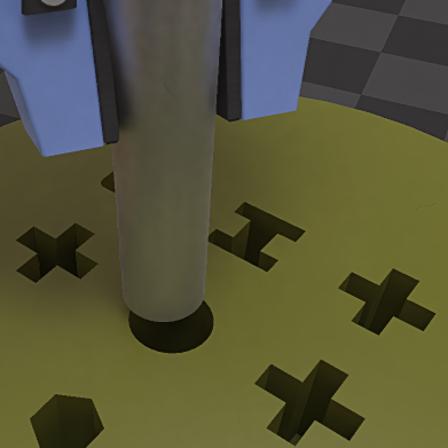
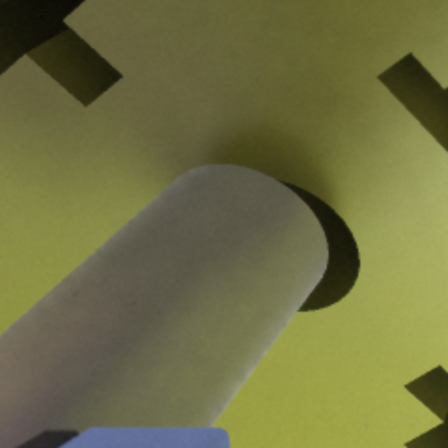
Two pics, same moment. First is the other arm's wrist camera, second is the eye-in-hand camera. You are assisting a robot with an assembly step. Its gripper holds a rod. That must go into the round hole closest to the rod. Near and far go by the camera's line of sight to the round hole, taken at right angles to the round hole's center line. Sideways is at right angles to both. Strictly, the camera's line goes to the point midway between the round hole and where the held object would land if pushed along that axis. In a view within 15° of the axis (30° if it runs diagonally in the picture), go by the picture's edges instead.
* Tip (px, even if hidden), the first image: (163, 292)
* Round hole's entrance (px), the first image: (171, 319)
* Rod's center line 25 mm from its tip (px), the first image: (162, 197)
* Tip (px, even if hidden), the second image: (250, 231)
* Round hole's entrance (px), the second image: (278, 247)
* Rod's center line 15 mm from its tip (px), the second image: (167, 322)
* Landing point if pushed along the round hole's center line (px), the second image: (265, 213)
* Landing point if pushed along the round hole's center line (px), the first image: (163, 304)
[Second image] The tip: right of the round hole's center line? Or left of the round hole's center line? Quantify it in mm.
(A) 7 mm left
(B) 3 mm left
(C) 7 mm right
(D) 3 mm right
B
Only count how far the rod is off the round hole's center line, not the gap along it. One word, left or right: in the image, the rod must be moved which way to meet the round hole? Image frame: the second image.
right
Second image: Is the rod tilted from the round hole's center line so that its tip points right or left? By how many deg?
1° right
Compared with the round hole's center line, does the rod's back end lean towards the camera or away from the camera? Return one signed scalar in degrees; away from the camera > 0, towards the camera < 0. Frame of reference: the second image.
1
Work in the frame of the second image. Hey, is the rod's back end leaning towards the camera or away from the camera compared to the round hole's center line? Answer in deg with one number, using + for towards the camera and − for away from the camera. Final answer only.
-1
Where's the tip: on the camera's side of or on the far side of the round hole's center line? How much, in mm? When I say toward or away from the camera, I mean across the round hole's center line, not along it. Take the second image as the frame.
3 mm to the camera's side
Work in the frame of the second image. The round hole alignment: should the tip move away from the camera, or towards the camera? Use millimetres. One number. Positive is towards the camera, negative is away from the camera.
-3
